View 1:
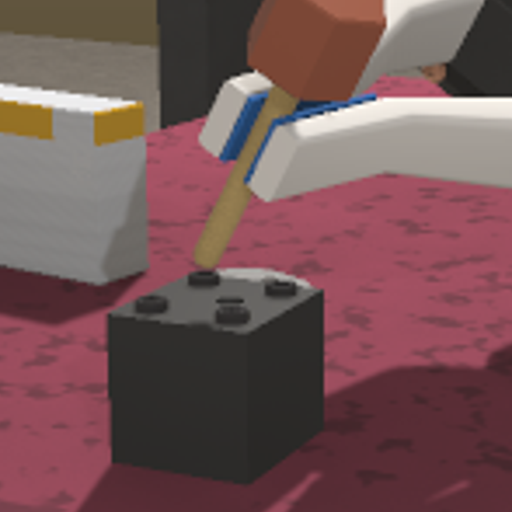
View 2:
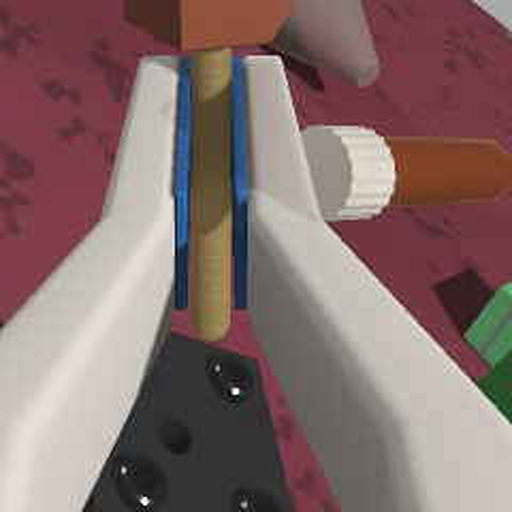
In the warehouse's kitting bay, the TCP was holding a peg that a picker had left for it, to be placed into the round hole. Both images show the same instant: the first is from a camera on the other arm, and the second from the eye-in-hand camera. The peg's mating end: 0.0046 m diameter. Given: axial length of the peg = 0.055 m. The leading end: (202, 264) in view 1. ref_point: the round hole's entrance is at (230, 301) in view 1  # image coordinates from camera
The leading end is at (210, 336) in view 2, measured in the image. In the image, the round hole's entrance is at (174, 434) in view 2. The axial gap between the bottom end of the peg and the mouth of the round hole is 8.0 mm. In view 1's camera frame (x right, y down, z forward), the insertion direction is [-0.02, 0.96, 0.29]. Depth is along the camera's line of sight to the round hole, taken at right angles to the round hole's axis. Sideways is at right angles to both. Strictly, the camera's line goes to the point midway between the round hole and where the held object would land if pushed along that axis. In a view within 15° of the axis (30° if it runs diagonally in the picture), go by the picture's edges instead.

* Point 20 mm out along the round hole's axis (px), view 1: (228, 186)
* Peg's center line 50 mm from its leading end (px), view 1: (321, 18)
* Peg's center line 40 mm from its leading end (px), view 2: (210, 19)
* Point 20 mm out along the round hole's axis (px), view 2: (267, 303)
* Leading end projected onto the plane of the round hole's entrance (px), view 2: (175, 386)
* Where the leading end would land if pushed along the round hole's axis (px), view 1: (203, 310)

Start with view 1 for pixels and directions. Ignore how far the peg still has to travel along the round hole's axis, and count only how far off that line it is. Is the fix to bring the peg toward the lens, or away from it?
Away from the lens, 5 mm.

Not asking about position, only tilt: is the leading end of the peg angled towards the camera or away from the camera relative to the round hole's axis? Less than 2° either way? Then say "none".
Away

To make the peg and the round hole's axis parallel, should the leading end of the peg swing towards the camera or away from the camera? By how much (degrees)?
Towards, 22°

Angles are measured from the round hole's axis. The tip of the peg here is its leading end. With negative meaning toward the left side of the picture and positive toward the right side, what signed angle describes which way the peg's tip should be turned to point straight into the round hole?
+22°

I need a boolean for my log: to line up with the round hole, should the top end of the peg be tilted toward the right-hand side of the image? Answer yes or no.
no

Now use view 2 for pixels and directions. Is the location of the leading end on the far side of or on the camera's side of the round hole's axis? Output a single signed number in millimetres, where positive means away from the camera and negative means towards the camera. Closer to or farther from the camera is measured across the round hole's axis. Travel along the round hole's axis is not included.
6
